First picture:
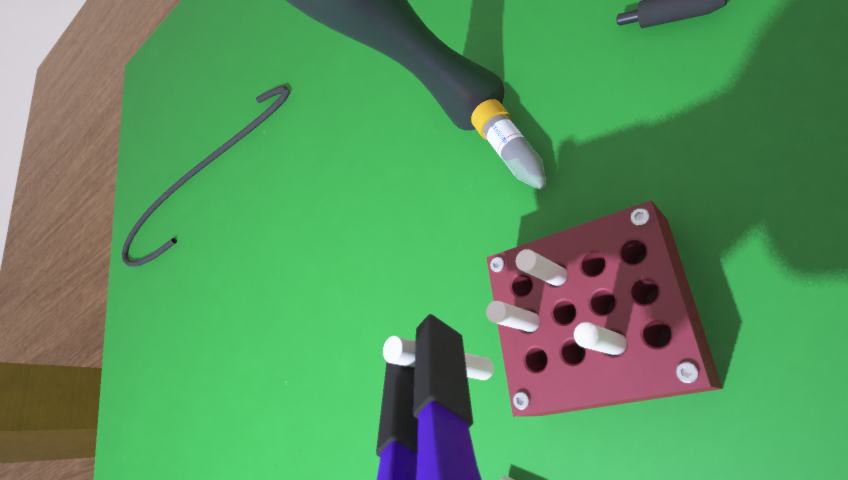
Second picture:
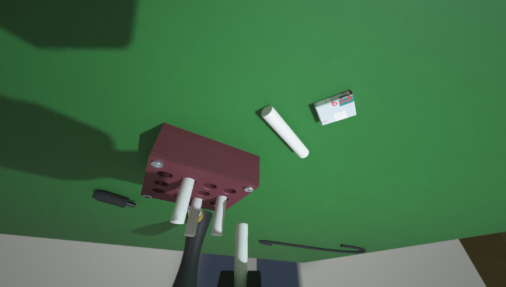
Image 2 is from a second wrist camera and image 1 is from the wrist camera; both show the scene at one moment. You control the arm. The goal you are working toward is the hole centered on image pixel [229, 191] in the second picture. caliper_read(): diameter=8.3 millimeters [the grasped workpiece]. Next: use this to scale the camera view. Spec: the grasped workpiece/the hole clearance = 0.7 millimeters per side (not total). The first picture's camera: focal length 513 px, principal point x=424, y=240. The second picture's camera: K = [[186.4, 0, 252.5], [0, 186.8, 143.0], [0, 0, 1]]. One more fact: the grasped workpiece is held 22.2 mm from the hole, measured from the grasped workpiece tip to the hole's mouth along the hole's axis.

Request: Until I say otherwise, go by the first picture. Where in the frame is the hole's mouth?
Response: x=535, y=359
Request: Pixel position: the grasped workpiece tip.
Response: x=485, y=369
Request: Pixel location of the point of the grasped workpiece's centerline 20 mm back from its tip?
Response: x=452, y=362
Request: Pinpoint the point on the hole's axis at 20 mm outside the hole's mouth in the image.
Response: x=512, y=355
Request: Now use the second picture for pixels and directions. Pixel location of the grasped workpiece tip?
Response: x=242, y=223
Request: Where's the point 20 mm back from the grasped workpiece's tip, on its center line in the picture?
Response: x=241, y=257
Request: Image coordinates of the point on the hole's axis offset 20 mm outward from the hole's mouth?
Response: x=226, y=218
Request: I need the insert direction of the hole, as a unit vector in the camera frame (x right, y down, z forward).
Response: [0.04, -0.79, 0.62]
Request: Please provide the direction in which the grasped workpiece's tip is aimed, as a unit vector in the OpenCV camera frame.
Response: [0.00, -0.85, 0.53]
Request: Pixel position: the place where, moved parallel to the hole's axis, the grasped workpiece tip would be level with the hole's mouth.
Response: x=244, y=193
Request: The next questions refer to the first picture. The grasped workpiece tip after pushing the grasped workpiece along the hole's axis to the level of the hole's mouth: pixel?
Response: x=513, y=372
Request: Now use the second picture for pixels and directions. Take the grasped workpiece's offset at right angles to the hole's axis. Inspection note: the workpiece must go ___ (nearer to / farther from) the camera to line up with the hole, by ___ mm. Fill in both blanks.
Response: Nearer to, 1 mm
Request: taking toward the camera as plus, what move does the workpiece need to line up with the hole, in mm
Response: +1 mm
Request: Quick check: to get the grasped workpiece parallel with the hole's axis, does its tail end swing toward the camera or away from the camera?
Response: toward
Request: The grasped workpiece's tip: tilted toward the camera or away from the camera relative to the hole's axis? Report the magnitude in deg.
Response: 6 deg toward
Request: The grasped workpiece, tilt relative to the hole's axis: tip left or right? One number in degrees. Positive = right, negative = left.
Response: -3
